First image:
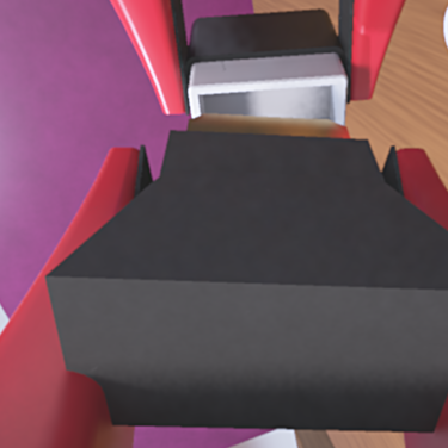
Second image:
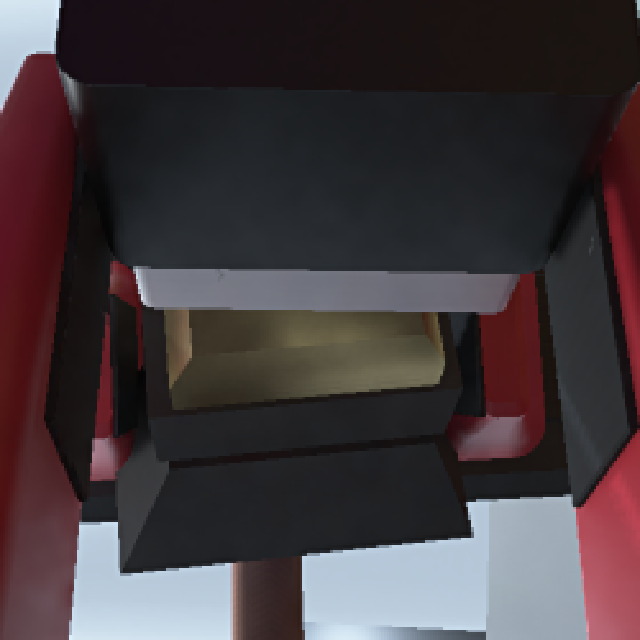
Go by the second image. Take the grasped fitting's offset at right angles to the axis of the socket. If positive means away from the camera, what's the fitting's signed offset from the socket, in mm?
-1.9 mm
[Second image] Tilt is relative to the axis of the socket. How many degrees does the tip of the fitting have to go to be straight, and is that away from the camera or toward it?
3°, toward the camera
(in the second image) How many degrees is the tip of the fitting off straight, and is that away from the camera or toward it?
3°, away from the camera
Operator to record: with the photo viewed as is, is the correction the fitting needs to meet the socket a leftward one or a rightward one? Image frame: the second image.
Rightward
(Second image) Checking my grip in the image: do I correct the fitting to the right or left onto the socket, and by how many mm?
Right, 1.4 mm
